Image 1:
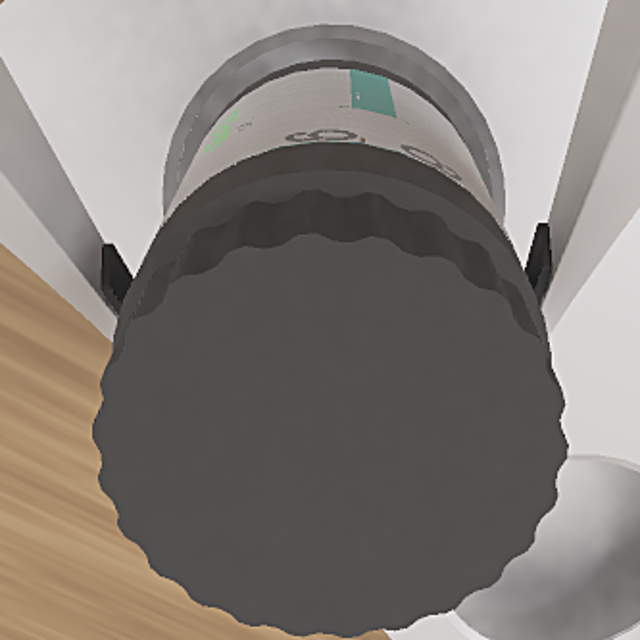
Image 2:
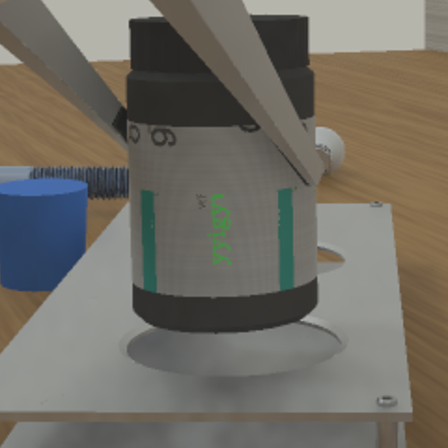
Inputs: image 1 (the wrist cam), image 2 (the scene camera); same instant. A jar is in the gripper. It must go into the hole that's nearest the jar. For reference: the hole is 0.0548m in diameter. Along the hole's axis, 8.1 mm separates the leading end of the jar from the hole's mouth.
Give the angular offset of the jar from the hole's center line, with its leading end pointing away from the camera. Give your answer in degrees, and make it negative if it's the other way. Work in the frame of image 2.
-1
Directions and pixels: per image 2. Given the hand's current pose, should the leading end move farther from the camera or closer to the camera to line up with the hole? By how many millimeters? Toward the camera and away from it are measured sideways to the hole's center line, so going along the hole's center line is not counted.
farther, 2 mm
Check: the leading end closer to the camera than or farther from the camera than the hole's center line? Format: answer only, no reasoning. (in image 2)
closer
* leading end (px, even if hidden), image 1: (334, 217)
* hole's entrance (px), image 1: (333, 218)
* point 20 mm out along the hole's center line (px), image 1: (329, 258)
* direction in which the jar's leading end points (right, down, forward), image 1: [-0.02, -0.59, 0.80]
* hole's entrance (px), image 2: (234, 340)
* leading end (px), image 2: (226, 311)
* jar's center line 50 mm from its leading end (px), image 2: (221, 116)
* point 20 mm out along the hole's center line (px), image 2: (233, 264)
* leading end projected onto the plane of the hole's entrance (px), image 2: (226, 342)
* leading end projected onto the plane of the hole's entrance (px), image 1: (335, 202)
